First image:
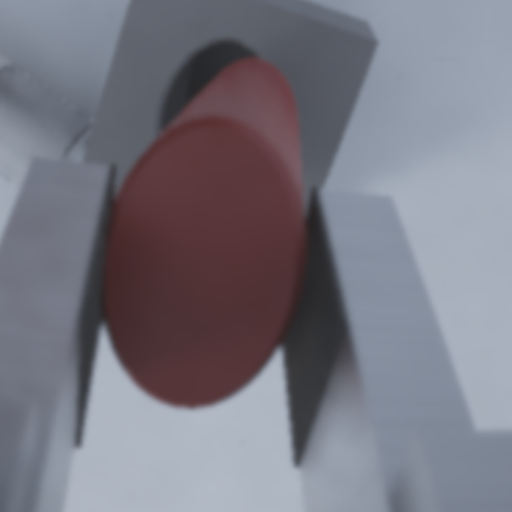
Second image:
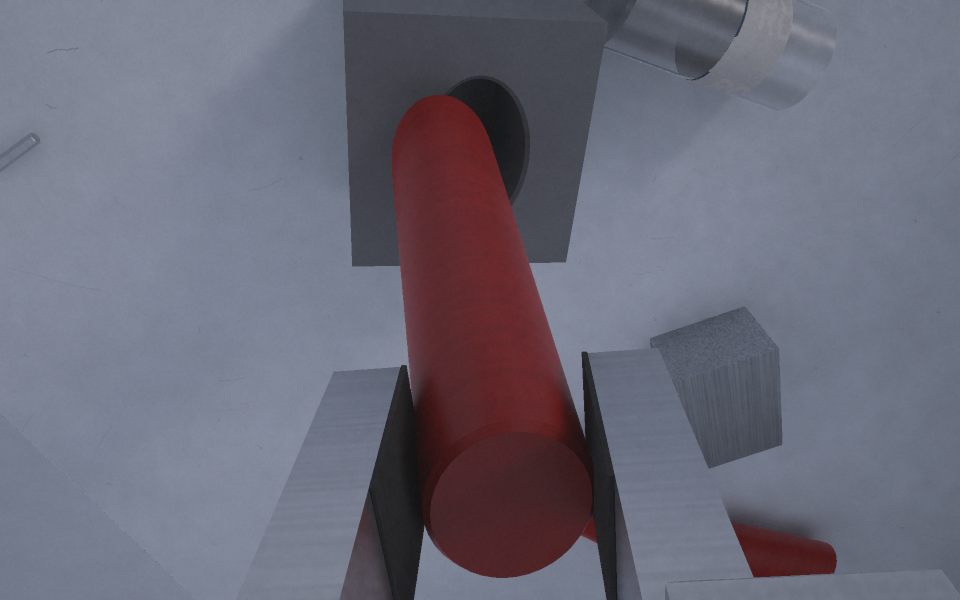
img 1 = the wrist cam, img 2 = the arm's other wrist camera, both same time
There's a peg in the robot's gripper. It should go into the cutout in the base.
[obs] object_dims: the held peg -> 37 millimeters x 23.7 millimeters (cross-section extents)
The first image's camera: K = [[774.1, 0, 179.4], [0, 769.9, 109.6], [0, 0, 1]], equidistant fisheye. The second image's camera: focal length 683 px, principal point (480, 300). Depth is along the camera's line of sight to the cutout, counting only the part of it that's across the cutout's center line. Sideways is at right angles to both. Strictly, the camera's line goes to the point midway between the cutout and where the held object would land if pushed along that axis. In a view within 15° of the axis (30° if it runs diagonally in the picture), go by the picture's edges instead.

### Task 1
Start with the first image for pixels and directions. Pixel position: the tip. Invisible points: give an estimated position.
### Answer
(244, 138)
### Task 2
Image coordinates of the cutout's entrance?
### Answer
(213, 119)
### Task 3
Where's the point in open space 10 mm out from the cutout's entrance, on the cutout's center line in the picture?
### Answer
(207, 129)
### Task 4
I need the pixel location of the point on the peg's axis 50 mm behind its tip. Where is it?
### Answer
(227, 190)
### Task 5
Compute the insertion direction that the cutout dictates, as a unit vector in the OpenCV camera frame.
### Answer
[0.18, -0.22, 0.96]
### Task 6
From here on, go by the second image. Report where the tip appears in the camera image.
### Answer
(443, 168)
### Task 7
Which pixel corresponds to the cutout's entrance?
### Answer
(475, 158)
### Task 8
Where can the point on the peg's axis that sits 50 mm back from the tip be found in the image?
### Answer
(471, 311)
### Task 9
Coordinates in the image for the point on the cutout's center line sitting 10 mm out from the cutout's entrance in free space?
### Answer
(482, 176)
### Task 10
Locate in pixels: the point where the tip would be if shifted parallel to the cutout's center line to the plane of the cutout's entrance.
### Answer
(440, 157)
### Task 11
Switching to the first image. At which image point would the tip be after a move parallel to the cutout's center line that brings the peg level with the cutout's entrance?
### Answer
(247, 131)
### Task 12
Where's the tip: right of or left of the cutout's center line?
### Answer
Right
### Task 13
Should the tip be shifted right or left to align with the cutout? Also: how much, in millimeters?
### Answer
Left, 8.5 mm
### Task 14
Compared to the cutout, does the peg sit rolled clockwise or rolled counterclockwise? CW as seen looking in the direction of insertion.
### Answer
Counterclockwise
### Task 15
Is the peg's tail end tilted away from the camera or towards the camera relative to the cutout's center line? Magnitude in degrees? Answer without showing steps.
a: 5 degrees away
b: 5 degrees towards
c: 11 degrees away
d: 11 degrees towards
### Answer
b
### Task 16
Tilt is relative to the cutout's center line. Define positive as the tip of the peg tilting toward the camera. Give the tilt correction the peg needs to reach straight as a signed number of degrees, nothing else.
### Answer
5
